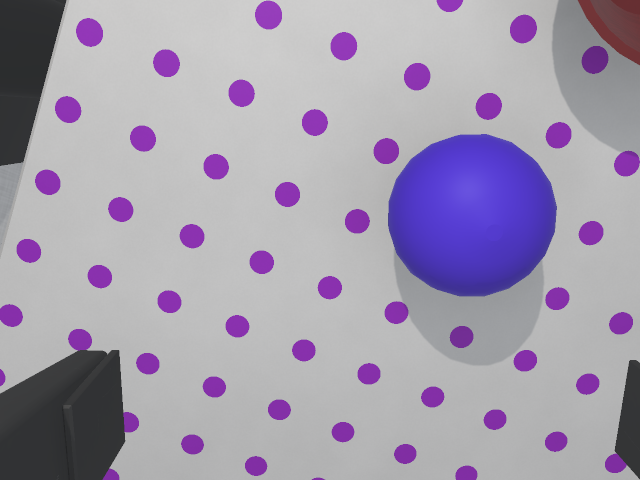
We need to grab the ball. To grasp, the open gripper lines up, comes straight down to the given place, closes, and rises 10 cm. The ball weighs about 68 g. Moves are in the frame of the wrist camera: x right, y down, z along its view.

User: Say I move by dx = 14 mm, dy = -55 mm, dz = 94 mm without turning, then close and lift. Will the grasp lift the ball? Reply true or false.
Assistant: false

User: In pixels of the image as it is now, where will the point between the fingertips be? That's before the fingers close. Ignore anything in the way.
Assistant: [387, 159]

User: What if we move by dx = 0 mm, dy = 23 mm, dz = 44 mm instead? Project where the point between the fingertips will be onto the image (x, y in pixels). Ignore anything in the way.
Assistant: [355, 440]
